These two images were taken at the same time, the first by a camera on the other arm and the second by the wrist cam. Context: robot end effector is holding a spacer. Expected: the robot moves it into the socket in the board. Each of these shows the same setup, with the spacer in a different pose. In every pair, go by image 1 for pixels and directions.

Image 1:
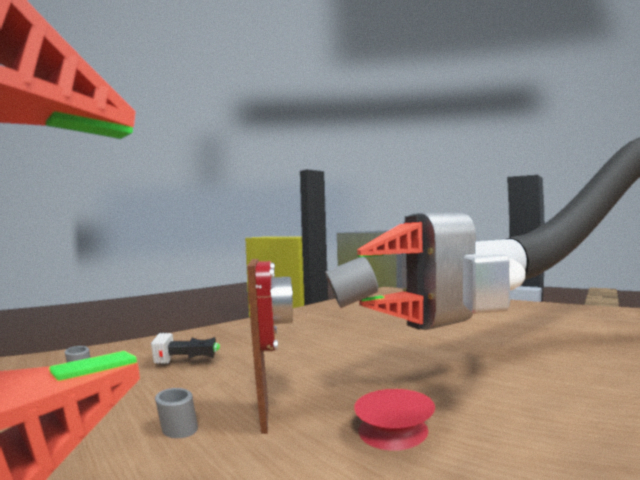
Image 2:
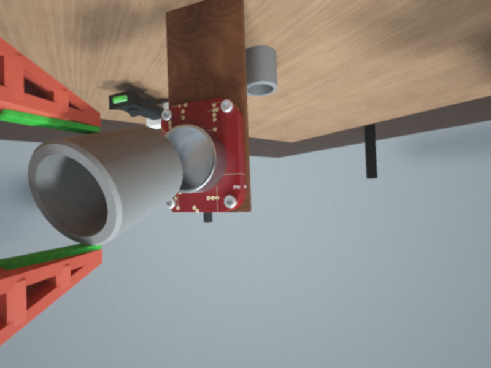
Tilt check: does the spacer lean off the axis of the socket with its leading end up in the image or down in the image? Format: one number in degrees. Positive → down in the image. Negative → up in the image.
19
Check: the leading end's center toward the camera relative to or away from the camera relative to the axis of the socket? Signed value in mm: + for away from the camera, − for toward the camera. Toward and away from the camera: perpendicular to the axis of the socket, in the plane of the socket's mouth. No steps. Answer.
-5
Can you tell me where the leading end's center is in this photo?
[333, 290]
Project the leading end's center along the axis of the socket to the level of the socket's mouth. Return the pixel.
[291, 292]
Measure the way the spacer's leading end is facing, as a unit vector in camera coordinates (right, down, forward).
[-0.93, 0.37, -0.10]
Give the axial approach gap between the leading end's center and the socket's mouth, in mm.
30 mm

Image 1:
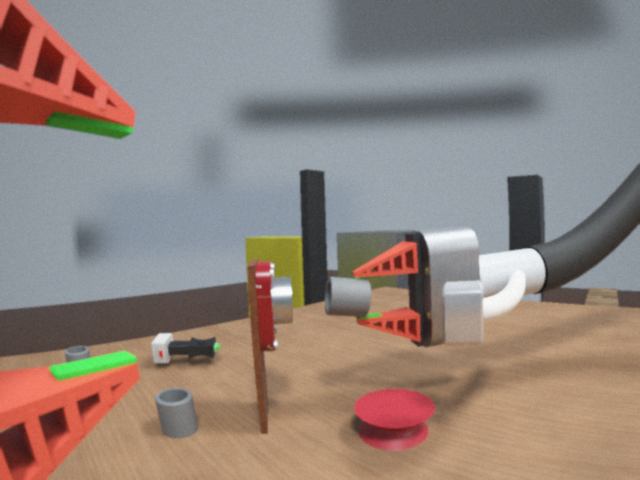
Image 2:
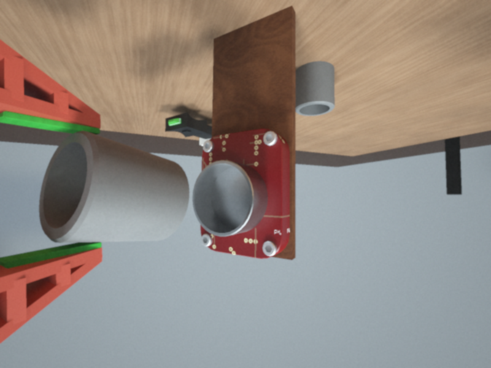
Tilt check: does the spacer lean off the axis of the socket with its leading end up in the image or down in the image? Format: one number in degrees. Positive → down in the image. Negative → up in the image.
-7
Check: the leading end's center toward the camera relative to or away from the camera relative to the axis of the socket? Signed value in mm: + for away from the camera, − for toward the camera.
5
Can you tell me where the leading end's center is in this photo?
[328, 296]
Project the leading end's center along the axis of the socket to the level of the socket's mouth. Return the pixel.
[291, 297]
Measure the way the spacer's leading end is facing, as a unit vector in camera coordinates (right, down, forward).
[-0.99, -0.10, -0.14]
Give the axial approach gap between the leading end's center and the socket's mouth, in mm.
27 mm

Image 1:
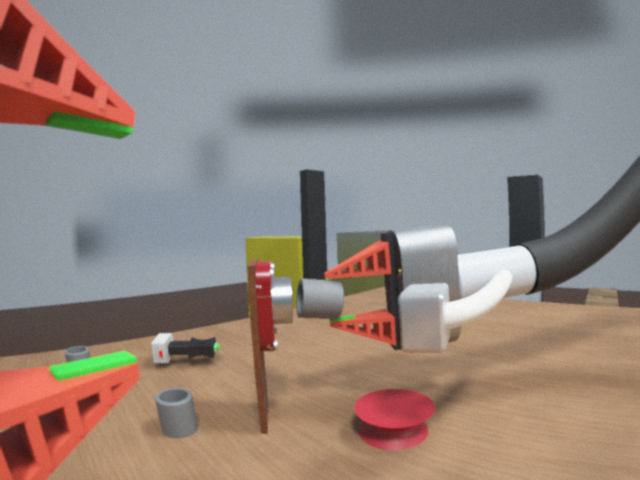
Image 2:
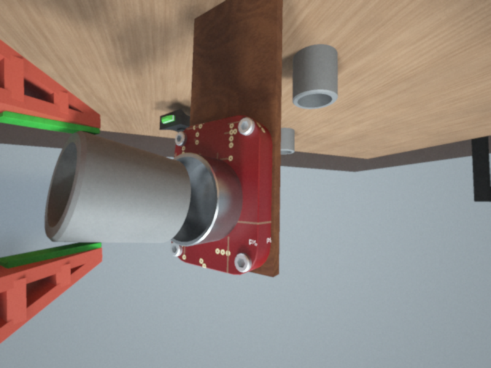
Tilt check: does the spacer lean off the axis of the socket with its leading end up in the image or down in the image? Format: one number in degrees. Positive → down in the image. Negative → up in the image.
-6
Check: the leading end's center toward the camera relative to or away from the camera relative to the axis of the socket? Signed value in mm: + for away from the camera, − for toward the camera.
2
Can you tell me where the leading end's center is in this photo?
[299, 298]
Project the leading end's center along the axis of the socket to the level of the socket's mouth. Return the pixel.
[291, 298]
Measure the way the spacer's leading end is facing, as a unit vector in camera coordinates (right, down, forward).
[-0.97, -0.08, -0.23]
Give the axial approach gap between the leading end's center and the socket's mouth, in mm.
6 mm

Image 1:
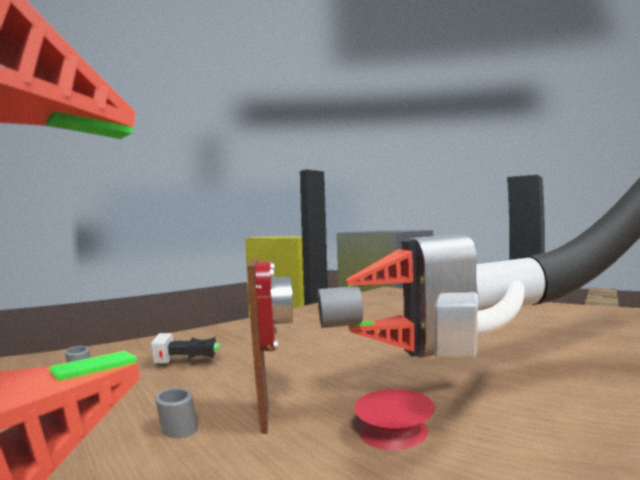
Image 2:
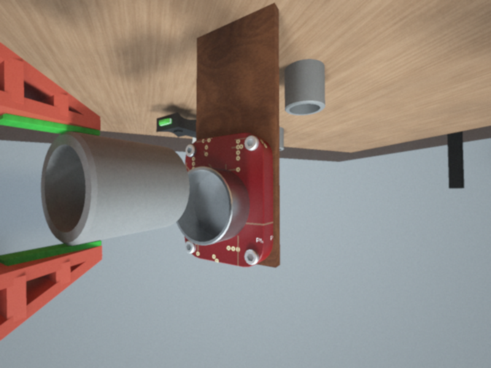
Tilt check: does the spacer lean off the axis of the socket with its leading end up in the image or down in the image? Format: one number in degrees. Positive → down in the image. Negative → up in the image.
2
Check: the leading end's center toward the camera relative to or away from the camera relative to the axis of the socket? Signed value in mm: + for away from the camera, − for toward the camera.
2
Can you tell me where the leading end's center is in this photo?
[320, 308]
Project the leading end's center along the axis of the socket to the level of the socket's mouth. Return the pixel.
[291, 310]
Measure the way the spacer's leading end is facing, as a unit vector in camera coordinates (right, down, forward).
[-0.99, 0.07, -0.11]
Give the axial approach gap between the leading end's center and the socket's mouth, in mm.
20 mm
